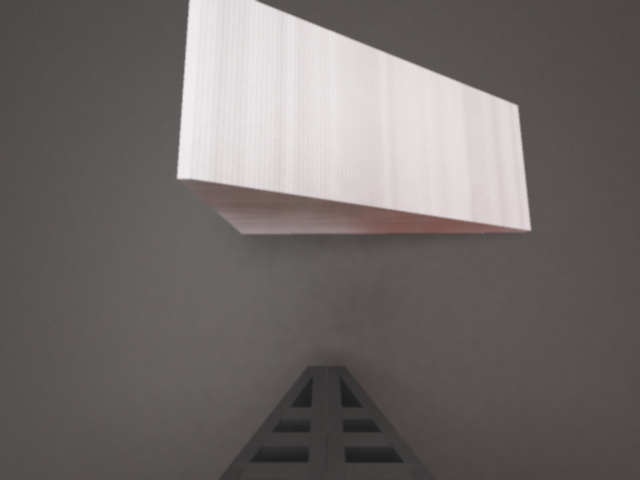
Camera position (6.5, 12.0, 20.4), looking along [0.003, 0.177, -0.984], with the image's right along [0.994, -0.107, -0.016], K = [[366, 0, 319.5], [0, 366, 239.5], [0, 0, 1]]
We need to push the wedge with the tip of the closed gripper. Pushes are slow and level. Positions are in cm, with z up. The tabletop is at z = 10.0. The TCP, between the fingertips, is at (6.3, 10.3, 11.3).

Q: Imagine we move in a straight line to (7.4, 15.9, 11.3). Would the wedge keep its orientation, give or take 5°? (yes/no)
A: yes

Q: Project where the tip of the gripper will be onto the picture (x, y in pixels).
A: (344, 153)

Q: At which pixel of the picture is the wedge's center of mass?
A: (342, 148)

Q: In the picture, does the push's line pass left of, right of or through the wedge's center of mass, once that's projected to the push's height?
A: Through it
